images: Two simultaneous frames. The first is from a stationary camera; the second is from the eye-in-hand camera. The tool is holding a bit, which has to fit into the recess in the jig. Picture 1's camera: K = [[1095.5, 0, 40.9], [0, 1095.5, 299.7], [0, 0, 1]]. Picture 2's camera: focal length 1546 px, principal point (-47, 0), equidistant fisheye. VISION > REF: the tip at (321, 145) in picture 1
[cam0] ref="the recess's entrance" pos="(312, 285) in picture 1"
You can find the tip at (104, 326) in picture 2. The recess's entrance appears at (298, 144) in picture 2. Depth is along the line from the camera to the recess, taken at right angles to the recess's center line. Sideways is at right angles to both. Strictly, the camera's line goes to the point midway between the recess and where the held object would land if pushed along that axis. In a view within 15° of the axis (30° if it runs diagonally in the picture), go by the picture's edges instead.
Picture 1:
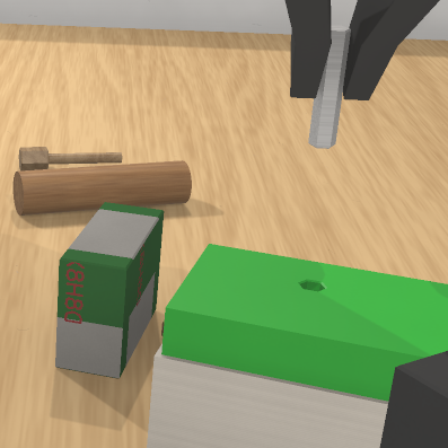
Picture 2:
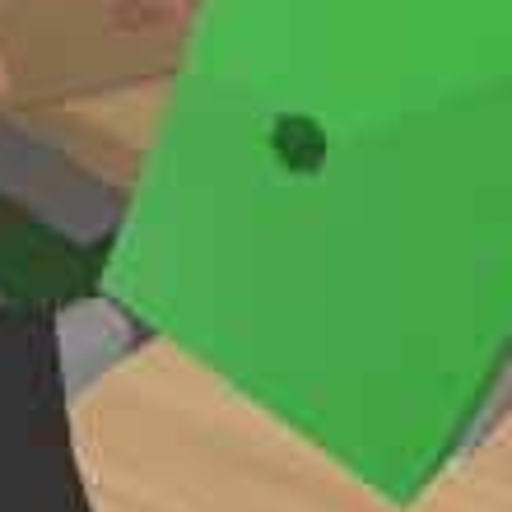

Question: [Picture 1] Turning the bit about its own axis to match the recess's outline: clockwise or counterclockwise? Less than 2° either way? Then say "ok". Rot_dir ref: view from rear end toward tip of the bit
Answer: clockwise

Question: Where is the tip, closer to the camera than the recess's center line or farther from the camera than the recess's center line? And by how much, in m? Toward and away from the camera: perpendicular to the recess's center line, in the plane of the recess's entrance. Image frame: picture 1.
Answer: closer, 0.004 m

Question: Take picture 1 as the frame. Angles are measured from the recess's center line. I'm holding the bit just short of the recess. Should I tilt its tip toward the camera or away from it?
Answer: Toward the camera.

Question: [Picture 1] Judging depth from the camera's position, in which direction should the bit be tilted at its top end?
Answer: Away from the camera's position

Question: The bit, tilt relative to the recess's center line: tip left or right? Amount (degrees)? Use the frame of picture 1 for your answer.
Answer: right, 1°
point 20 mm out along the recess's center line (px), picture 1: (322, 219)
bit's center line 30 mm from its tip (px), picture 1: (336, 31)
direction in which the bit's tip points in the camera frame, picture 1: [0.00, 0.88, 0.48]
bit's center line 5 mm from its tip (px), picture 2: (73, 349)
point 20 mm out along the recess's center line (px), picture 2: (204, 201)
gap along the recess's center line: 0.042 m
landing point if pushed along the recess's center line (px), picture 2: (323, 182)
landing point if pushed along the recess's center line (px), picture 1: (300, 289)
